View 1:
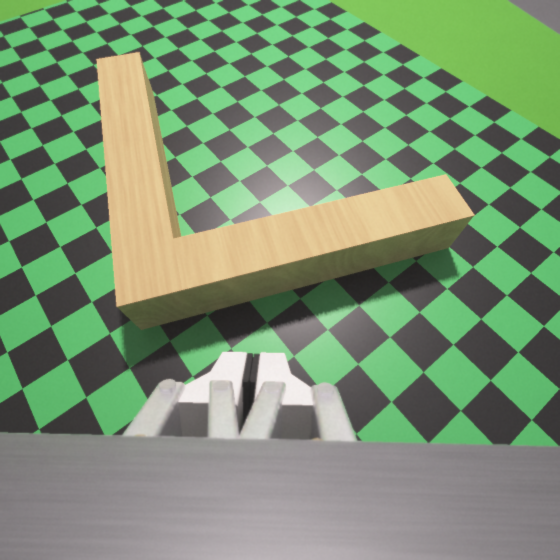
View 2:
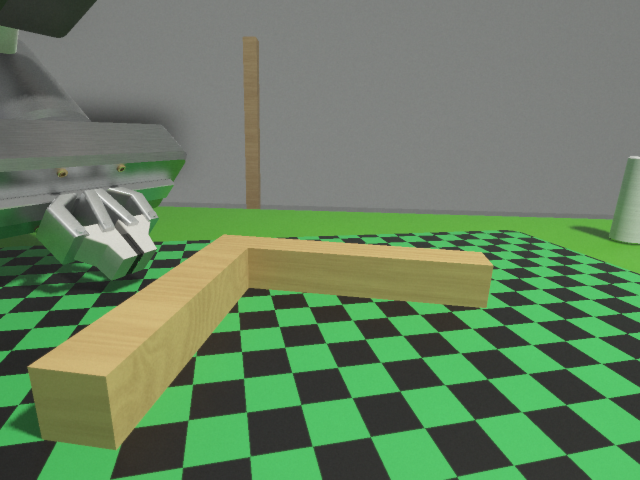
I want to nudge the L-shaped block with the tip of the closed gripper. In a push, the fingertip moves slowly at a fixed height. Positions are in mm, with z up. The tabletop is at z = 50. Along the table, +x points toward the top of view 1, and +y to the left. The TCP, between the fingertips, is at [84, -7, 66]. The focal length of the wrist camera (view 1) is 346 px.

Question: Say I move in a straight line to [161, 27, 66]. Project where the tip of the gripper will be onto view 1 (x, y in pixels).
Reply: [185, 204]

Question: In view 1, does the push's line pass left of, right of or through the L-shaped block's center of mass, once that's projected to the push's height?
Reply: Left of it

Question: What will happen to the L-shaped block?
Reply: It slides, and turns clockwise by about 20° (seen from above).

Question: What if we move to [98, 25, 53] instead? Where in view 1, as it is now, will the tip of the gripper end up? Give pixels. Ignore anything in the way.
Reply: [178, 346]

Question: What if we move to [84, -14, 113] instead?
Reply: [272, 331]

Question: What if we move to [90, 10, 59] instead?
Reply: [210, 362]
